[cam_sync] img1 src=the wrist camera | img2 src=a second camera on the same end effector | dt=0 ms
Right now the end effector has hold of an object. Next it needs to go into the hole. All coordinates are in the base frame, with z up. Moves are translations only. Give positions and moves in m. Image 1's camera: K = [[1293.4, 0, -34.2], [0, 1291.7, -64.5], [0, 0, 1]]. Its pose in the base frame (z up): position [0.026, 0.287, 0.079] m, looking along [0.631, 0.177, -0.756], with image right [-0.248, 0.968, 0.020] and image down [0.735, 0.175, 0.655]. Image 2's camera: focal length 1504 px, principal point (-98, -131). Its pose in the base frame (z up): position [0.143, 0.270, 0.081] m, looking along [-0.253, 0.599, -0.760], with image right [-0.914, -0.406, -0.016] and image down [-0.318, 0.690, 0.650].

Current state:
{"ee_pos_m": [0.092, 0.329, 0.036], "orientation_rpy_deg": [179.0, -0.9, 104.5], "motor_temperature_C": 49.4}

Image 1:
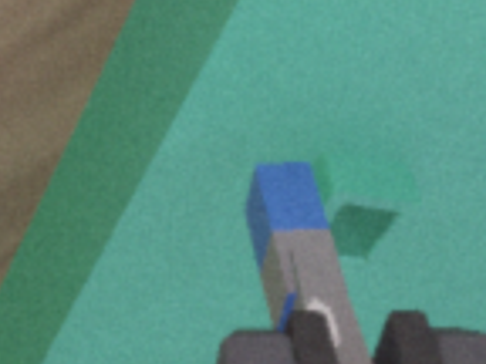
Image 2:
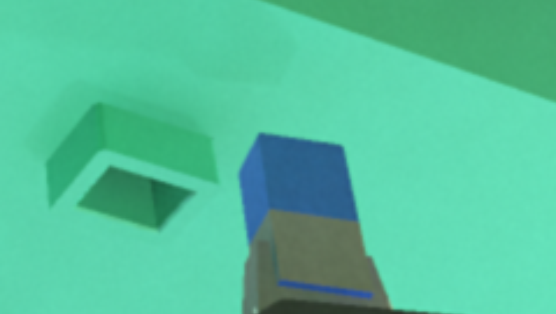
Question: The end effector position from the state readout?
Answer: [0.092, 0.329, 0.036]
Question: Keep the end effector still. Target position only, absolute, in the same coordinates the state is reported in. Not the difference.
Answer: [0.092, 0.329, 0.036]
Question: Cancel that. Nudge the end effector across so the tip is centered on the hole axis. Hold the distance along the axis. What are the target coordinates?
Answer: [0.098, 0.338, 0.036]
